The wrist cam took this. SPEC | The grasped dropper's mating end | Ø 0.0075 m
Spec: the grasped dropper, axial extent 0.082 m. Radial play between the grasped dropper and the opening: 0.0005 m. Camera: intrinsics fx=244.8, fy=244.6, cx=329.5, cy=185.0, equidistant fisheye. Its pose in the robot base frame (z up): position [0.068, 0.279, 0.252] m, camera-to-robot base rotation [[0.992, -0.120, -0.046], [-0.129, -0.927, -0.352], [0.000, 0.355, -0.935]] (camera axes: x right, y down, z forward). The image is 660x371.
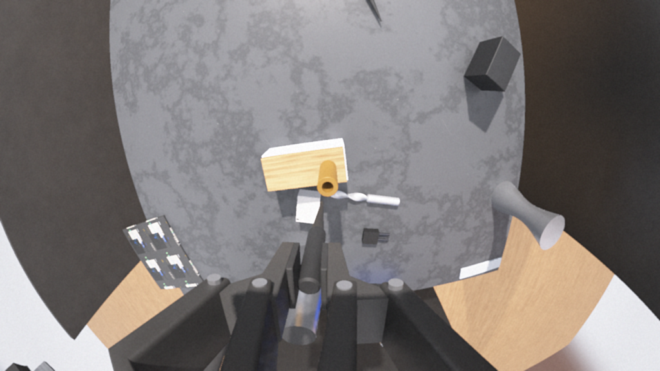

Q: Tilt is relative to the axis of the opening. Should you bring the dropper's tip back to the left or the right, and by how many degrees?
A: The left, 2.1°
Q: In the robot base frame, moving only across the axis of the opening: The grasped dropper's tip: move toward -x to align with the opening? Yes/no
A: No
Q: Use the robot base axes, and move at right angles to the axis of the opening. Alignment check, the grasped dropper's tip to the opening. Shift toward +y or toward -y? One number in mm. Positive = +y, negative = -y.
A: 6.6
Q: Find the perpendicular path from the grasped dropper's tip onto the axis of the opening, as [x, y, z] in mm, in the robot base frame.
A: [4.6, 6.6, 0.0]
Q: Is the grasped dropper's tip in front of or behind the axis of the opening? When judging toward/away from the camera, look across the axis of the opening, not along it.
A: Behind
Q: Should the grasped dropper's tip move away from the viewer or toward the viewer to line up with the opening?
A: Toward
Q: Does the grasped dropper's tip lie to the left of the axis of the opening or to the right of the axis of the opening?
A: Left
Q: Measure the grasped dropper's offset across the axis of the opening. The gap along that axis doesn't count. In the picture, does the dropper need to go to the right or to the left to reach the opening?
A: It needs to go to the right.
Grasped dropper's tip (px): [322, 201]
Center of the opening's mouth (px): [327, 187]
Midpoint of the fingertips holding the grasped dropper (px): [311, 261]
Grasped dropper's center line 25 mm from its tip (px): [319, 219]
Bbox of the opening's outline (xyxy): [321, 181, 333, 192]
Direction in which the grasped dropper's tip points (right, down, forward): [0.04, -0.36, 0.93]
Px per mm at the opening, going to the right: 1.4
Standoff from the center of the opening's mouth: 9.8 mm
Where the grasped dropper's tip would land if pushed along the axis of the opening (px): [322, 196]
